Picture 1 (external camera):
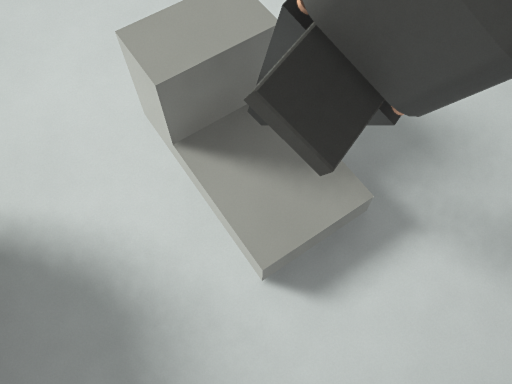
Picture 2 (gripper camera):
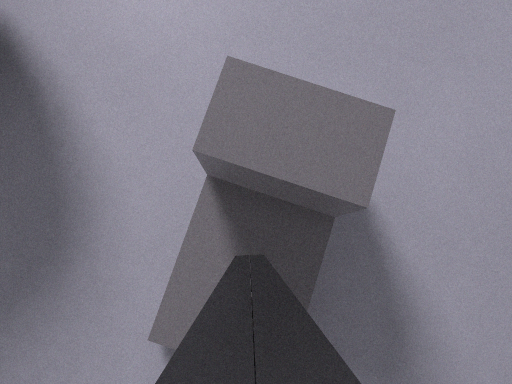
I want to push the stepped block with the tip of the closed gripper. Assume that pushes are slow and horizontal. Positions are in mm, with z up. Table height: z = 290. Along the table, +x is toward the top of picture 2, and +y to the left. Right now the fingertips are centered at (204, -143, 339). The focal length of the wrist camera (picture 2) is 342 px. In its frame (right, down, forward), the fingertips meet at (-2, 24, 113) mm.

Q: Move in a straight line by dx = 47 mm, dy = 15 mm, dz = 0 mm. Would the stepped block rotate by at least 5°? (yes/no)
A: yes

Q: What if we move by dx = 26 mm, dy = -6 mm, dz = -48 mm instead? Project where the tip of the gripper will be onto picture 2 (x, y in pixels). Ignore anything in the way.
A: (261, 201)

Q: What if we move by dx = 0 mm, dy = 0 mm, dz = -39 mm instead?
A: (249, 257)

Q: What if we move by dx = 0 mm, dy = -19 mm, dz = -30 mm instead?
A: (295, 258)

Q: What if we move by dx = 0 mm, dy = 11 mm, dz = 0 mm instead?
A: (217, 263)

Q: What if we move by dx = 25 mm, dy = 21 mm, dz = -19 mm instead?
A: (197, 196)

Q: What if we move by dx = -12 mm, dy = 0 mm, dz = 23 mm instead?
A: (250, 316)

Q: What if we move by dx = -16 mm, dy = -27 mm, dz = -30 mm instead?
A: (314, 299)
